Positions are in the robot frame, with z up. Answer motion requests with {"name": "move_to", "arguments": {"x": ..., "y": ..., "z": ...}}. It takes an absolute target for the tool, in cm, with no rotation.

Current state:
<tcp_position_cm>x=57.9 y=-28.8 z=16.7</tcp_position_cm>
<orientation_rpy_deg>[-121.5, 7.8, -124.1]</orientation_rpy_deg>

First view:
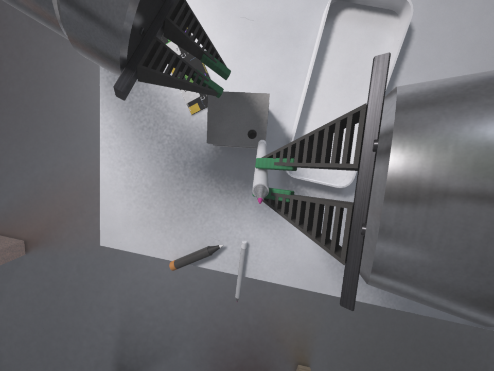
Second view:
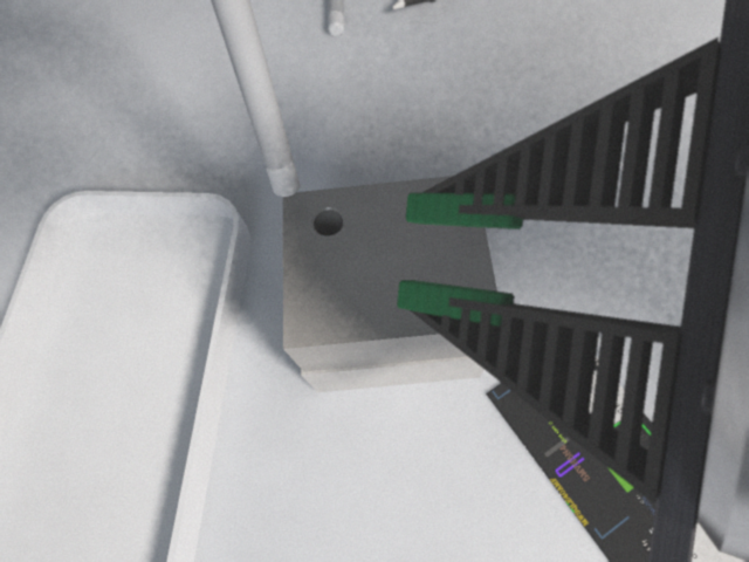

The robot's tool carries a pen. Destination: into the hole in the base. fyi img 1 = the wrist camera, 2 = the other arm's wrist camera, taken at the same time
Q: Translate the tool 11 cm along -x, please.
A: {"name": "move_to", "arguments": {"x": 46.9, "y": -28.8, "z": 16.7}}

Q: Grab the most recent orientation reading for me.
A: [-121.5, 7.8, -124.1]
